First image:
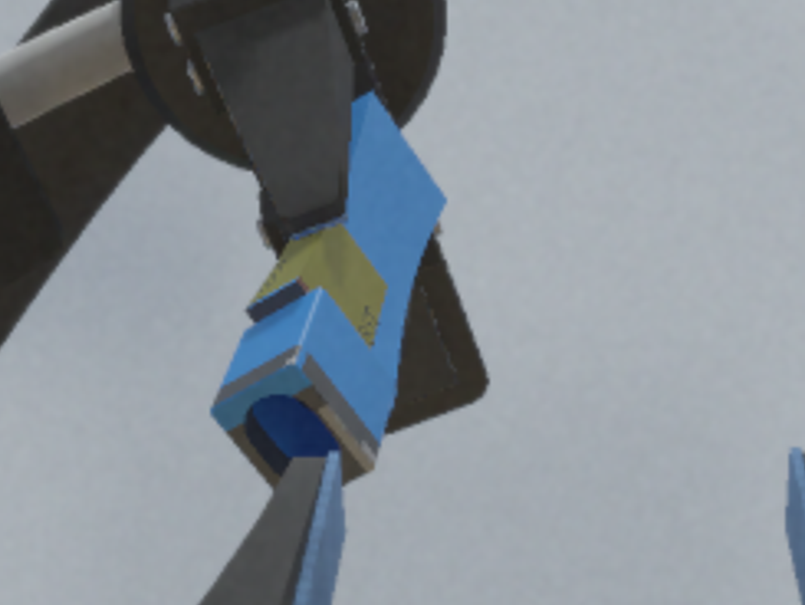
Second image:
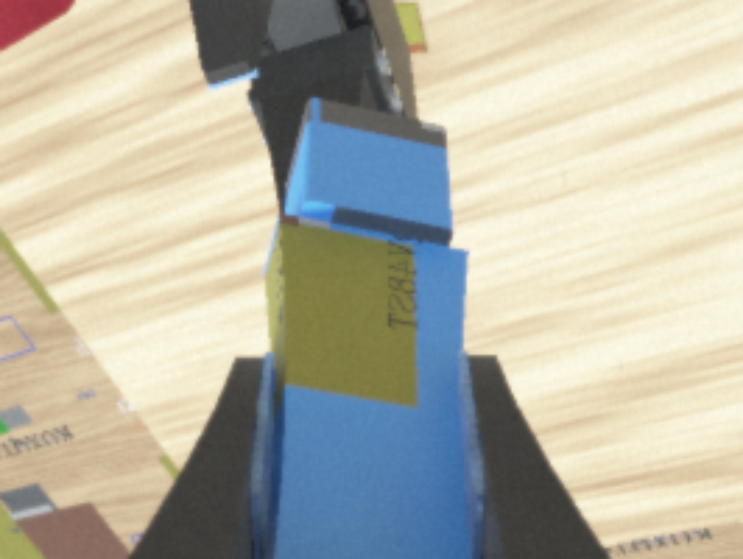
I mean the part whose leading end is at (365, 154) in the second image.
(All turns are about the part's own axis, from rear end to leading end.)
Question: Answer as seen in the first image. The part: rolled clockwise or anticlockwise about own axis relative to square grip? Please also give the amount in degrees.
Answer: 14° anticlockwise
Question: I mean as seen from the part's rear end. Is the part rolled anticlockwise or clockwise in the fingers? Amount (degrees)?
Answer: 14° clockwise
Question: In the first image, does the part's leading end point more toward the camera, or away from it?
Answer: toward
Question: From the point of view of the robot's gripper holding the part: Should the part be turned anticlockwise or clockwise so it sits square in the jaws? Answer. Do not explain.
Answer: anticlockwise
